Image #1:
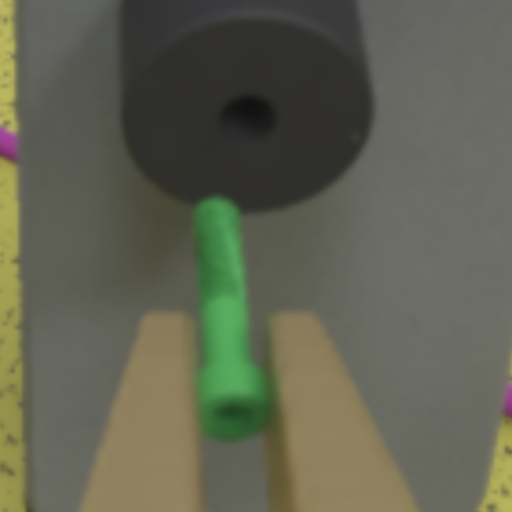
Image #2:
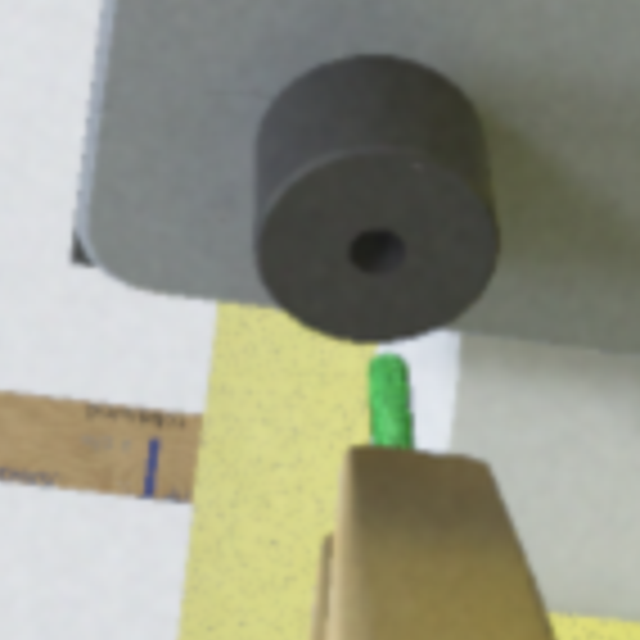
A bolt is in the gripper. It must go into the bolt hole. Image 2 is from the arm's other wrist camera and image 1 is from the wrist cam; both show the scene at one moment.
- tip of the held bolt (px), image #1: (215, 216)
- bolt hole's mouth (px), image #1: (247, 119)
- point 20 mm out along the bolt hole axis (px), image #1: (267, 313)
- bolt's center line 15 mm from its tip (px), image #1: (228, 374)
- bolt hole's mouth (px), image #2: (377, 251)
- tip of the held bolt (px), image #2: (387, 368)
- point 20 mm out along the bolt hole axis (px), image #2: (389, 442)
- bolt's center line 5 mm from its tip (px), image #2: (391, 417)
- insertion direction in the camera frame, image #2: [0.01, -0.68, 0.74]
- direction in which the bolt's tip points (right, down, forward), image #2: [0.00, -0.68, 0.74]
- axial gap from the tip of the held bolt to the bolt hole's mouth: 0.95 cm
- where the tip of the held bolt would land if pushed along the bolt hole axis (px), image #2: (381, 282)
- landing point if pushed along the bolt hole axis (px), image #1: (209, 129)

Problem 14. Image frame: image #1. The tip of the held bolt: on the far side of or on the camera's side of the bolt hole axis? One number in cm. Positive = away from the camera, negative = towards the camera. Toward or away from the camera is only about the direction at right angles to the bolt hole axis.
0.05

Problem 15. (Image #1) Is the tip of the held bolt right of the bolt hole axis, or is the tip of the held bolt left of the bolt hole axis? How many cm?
left, 0.27 cm

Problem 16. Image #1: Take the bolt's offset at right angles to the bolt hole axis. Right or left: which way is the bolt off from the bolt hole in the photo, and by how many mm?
Left, 2.7 mm
